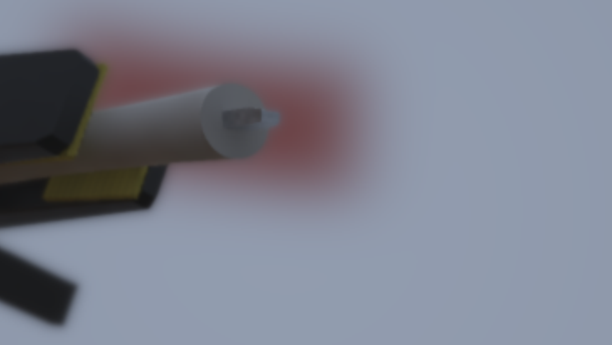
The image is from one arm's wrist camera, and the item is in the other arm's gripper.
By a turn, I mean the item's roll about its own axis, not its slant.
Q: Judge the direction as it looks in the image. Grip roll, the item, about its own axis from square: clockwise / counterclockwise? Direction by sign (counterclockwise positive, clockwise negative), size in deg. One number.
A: +25
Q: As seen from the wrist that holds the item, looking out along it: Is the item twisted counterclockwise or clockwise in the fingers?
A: Clockwise
